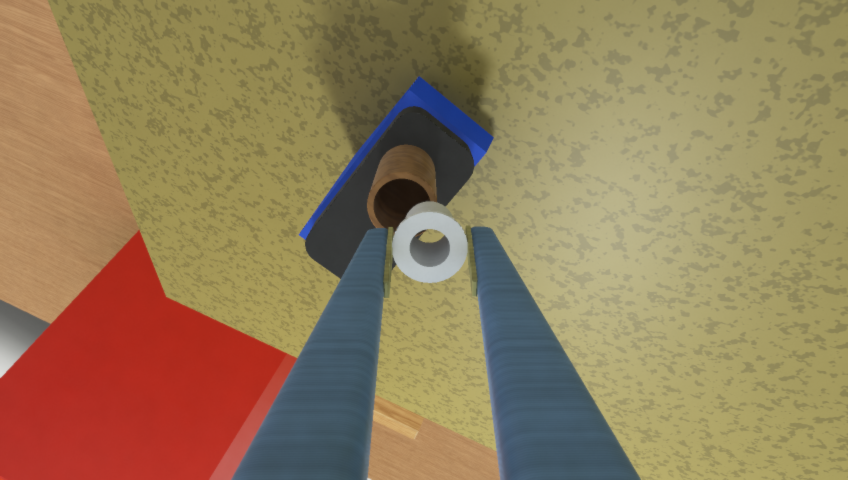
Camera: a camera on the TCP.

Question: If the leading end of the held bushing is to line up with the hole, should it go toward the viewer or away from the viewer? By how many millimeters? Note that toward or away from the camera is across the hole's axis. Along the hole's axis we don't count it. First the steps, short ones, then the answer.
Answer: Leading end at (429, 225), hole at (402, 206)
Gap along the axis ≈ 1.1 mm
Pushed straight in, it lands at (429, 224)
Its miss has a component of 16.6 px away from the viewer
Scale that way ≈ 2.6 px/mm
Offset = 16.6 / 2.6 = 6.4 mm
=> Toward, 6.4 mm
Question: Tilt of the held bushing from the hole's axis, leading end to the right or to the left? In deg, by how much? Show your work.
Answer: Leading end at (429, 225)
20 mm back along its center line: (429, 244)
If it were straight, that would be at (429, 244)
The difference has a component of 0.0 px to the left
At about 2.99 px/mm, that's 0.0 / 2.99 = 0.0 mm
Its rear end leans asin(0.0 / 20) = 0° that way
=> 0°
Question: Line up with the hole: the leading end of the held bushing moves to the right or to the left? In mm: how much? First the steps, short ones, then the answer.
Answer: Leading end at (429, 225), hole at (402, 206)
Gap along the axis ≈ 1.1 mm
Pushed straight in, it lands at (429, 224)
Its miss has a component of 28.1 px to the right
Scale that way ≈ 2.73 px/mm
Offset = 28.1 / 2.73 = 10.3 mm
=> Left, 10.3 mm
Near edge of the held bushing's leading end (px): (430, 201)
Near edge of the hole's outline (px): (403, 178)
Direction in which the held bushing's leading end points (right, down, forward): [0.01, -0.35, 0.94]
